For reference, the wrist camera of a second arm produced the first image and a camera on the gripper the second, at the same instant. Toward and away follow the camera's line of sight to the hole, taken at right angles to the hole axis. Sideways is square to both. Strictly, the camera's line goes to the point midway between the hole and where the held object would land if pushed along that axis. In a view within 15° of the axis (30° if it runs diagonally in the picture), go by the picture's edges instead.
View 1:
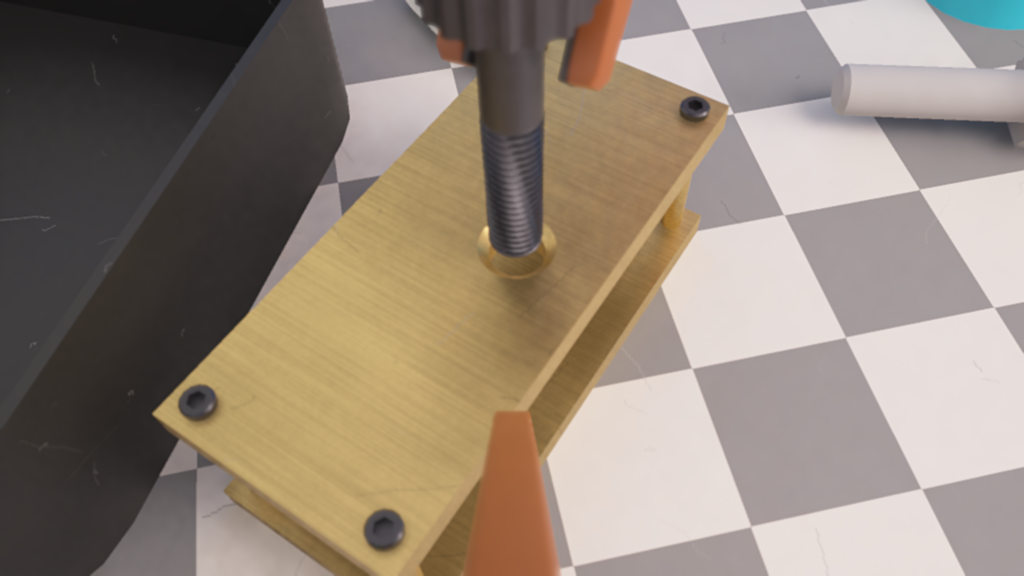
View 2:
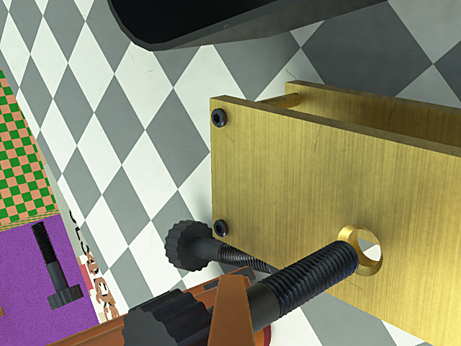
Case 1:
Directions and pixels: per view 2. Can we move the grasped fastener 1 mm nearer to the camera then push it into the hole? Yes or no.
Yes. It's already straight, so go ahead.
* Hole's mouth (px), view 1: [516, 246]
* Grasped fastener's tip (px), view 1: [515, 237]
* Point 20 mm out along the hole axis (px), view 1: [514, 174]
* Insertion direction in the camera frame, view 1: [0.03, 0.55, 0.83]
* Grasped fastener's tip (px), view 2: [344, 256]
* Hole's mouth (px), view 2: [359, 250]
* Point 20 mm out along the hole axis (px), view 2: [312, 276]
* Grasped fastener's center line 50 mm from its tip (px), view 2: [202, 337]
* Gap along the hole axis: 5 mm
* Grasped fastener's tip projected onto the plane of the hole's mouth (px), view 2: [355, 251]
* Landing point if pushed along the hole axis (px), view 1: [516, 252]
